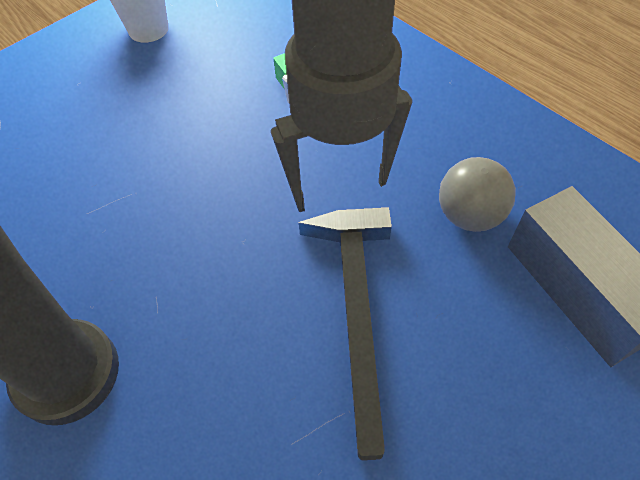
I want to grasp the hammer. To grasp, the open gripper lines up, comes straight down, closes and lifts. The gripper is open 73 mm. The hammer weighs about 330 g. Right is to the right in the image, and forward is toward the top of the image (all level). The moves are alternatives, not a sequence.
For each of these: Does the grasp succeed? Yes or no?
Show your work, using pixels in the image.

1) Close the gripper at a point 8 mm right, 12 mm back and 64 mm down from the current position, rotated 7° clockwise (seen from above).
Open fingertips: (313, 252) and (385, 237)
Their height above the table: 6 mm
Way in: a finger hits the hammer at (386, 225).
Answer: No

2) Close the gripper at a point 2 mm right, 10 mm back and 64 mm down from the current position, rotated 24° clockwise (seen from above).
Open fingertips: (307, 242) and (381, 245)
Their height above the table: 6 mm
Way in: clear.
The fingers overlap it by 12 mm from their tips.
Width at the pads: 21 mm
Once gripped, the pads press on it about 5° from head-on.
Weight: about 330 g
Center of mass: (354, 238), 4 mm horizontally from the middle of where it's gripped
The pads can hold that.
Answer: Yes

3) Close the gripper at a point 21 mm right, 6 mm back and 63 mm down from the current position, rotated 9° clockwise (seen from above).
Open fingertips: (327, 246) and (399, 232)
Their height above the table: 7 mm
Way in: clear.
The fingers overlap it by 16 mm from their tips.
Width at the pads: 50 mm
Once gripped, the pads press on it about 10° from head-on.
Weight: about 330 g
Center of mass: (354, 238), 18 mm horizontally from the middle of where it's gripped
The pads can hold that.
Answer: Yes

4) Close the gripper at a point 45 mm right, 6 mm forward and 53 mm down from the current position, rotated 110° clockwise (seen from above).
Open fingertips: (384, 193) and (389, 255)
Their height above the table: 17 mm
Way in: clear.
The fingers overlap it by 6 mm from their tips.
Width at the pads: 22 mm
Once gripped, the pads press on it head-on.
Weight: about 330 g
Center of mass: (354, 238), 38 mm horizontally from the middle of where it's gripped
The pads can hold that.
Answer: Yes

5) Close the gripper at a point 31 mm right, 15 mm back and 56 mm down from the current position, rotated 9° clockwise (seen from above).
Open fingertips: (337, 250) and (410, 236)
Their height above the table: 14 mm
Way in: clear.
The fingers overlap it by 3 mm from their tips.
Width at the pads: 20 mm
Once gripped, the pads press on it about 5° from head-on.
Weight: about 330 g
Center of mass: (354, 238), 13 mm horizontally from the middle of where it's gripped
The pads can hold that.
Answer: Yes
